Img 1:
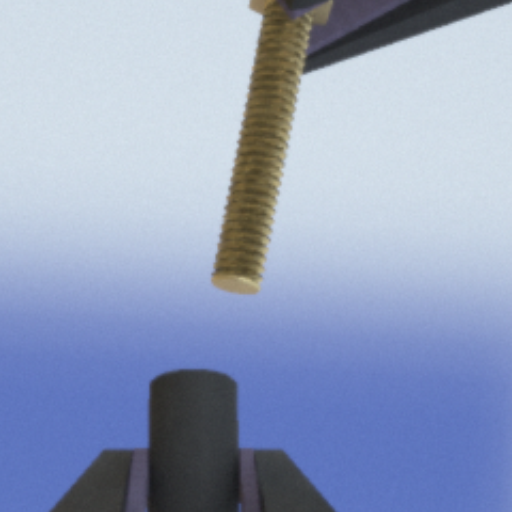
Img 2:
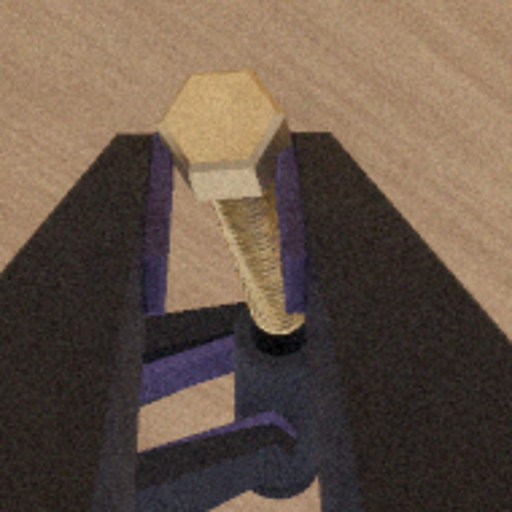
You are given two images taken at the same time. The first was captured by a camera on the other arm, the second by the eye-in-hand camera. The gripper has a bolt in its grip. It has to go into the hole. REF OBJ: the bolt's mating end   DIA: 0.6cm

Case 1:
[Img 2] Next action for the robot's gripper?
Tilt the bolt's rear end 7° right and 11° away from the camera, pivoting on its leading end. Move the bolt 4.7 mm away from the camera. Then push it straight in.
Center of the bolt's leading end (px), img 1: (235, 287)
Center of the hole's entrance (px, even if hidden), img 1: (193, 382)
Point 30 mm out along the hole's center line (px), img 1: (194, 137)
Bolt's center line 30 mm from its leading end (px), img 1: (282, 40)
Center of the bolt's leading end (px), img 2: (280, 308)
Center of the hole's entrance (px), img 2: (279, 331)
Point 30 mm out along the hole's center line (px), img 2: (281, 156)
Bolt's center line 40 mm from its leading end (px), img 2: (219, 116)
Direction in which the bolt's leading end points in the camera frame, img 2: [0.13, 0.49, 0.86]
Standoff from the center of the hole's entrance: 11.5 mm
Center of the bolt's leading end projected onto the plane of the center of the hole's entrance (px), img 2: (280, 369)
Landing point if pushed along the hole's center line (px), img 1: (236, 383)

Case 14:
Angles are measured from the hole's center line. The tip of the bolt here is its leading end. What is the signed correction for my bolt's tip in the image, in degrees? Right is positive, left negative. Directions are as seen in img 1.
11°
